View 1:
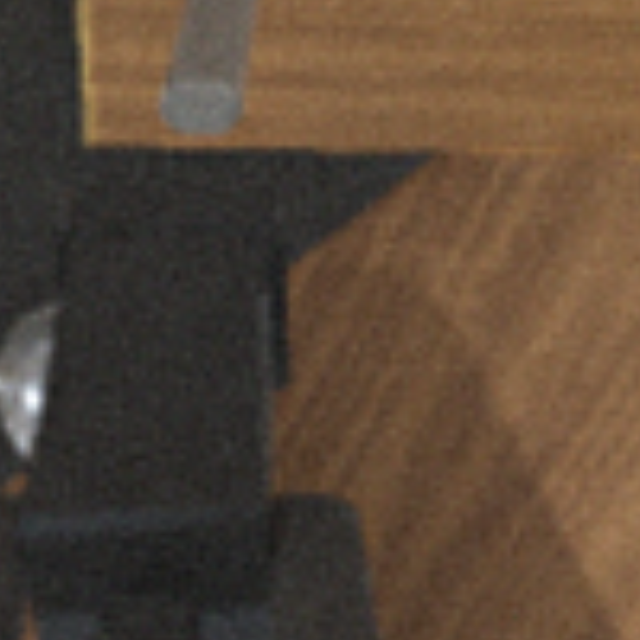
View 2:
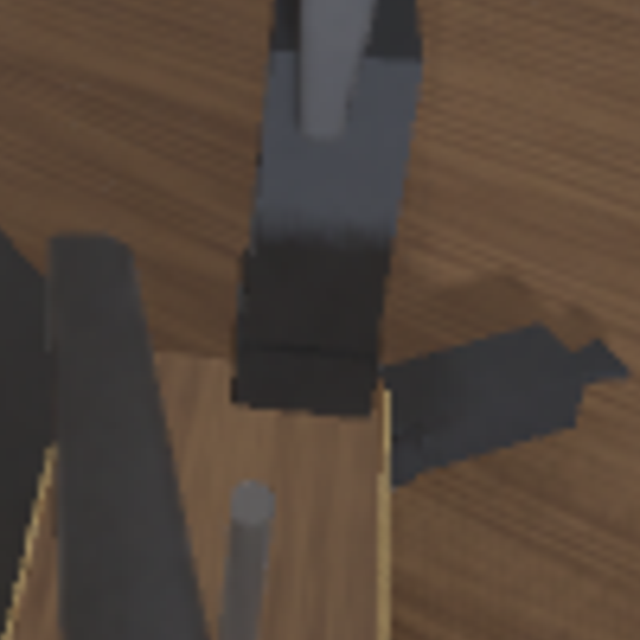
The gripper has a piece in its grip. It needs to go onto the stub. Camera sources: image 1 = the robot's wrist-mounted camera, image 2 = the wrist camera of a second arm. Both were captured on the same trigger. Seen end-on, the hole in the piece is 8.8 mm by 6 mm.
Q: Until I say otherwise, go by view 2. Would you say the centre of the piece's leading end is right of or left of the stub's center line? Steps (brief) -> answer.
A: Leading end at (301, 361), stub at (253, 502)
Gap along the axis ≈ 26.2 mm
Pushed straight on, it lands at (281, 506)
Its miss has a component of 28.7 px right
Scale that way ≈ 7.66 px/mm
Offset = 28.7 / 7.66 = 3.7 mm
Answer: right
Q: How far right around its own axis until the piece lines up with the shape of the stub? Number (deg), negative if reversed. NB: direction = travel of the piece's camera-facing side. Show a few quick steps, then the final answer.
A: Across its leading end, its midline runs from (233, 354) to (369, 368)
Matched to the stub, that would run from (233, 352) to (369, 370)
So it's rolled about 2° right
Answer: -2
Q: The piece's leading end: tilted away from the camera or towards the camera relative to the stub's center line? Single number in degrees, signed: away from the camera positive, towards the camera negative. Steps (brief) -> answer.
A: Leading end at (301, 361)
30 mm back along its center line: (327, 159)
If it were straight, that would be at (327, 166)
The difference has a component of 7.6 px away from the camera
At about 5.16 px/mm, that's 7.6 / 5.16 = 1.5 mm
Its back end leans asin(1.5 / 30) = 3° that way, so its leading end points towards the camera
Answer: -3
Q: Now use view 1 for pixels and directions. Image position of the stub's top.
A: (200, 110)
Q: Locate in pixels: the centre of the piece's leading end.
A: (179, 262)
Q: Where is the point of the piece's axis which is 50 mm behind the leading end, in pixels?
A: (149, 624)
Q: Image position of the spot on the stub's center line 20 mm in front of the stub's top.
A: (184, 195)
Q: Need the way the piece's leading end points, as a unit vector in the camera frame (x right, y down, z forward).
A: [0.00, -0.53, 0.85]
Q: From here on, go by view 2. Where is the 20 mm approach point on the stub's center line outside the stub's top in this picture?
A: (266, 393)
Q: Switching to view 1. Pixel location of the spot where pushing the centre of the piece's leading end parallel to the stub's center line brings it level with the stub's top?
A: (201, 143)
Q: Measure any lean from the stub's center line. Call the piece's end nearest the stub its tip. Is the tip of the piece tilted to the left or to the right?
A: The tip is tilted to the left.
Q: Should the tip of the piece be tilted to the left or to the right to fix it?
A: The tip should be tilted to the right.
